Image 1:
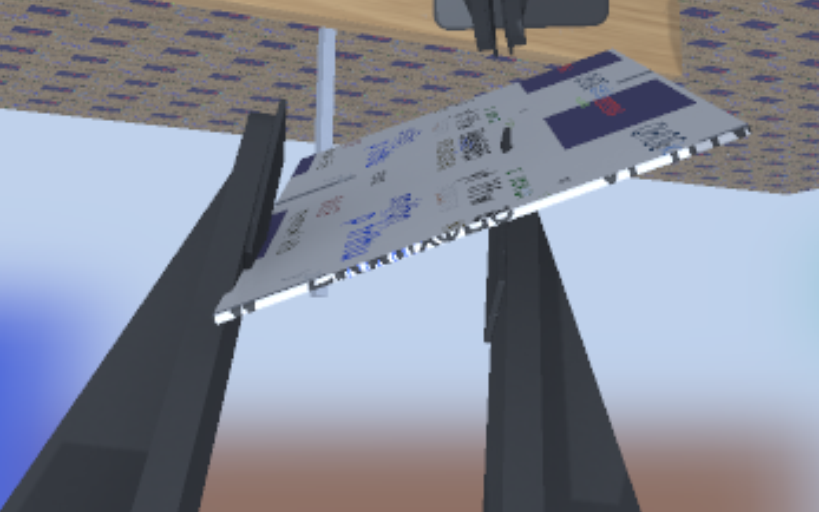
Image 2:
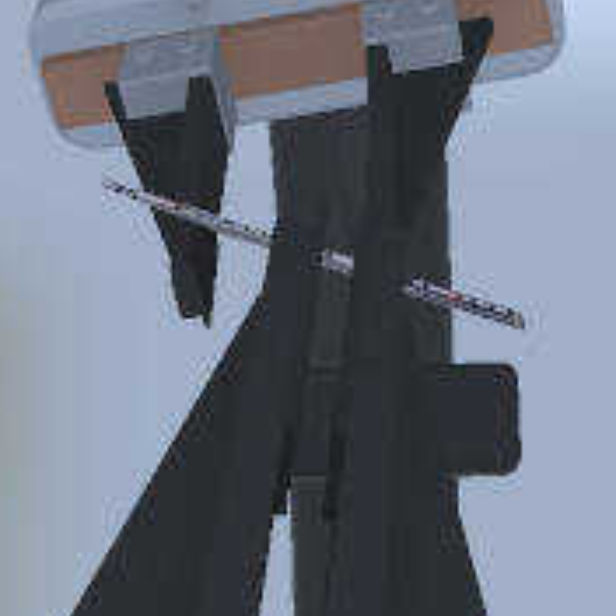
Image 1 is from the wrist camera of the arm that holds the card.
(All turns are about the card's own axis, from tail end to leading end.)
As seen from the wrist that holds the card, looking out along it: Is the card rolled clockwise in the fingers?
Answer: No

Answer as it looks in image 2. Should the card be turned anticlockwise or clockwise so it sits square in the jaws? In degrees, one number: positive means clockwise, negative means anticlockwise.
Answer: -27

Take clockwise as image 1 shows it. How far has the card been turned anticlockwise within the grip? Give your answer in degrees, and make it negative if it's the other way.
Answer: +27

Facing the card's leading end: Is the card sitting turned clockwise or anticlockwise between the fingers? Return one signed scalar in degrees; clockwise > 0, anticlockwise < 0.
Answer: +27

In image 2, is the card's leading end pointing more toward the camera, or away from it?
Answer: Toward
